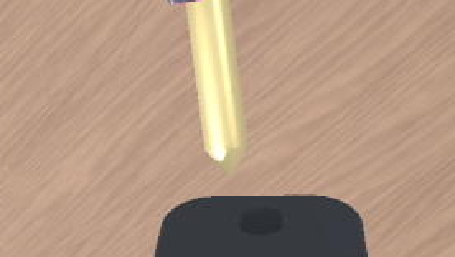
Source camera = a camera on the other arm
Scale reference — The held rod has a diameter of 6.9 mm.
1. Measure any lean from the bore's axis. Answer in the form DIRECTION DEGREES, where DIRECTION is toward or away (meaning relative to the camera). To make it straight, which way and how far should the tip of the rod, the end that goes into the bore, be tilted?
away 19

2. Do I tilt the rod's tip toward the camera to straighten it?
No.

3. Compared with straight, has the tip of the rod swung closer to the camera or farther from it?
closer

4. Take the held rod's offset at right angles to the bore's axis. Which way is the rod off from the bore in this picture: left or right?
left

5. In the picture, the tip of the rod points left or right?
right
